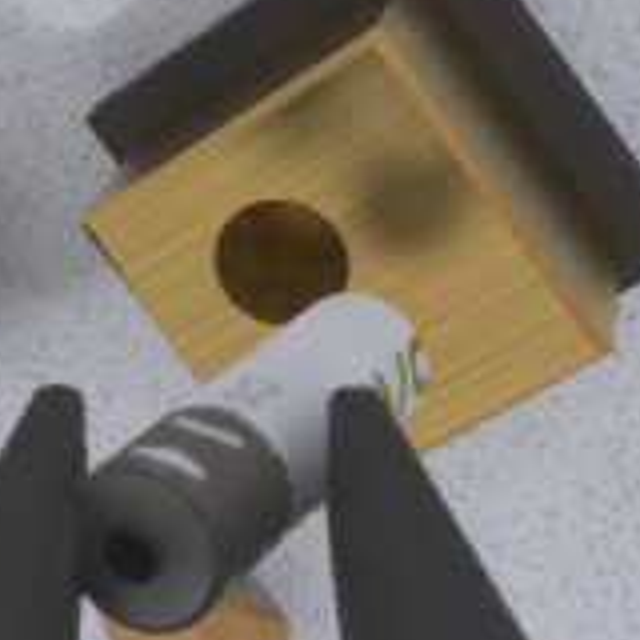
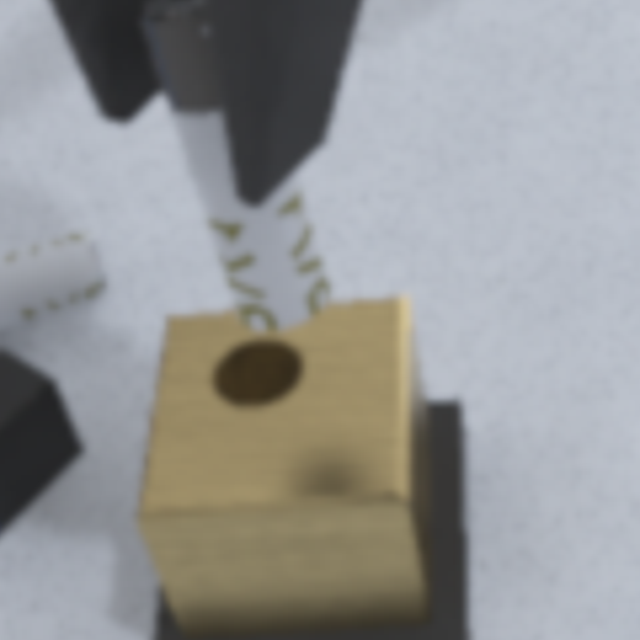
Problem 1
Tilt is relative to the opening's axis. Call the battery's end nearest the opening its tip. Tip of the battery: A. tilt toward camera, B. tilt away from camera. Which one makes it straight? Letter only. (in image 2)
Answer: B

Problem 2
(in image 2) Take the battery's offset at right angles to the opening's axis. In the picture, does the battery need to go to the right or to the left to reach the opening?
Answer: It needs to go to the left.

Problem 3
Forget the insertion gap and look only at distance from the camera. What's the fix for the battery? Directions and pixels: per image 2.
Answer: Move it away from the camera.

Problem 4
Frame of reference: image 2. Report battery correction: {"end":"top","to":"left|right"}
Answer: {"end":"top","to":"right"}
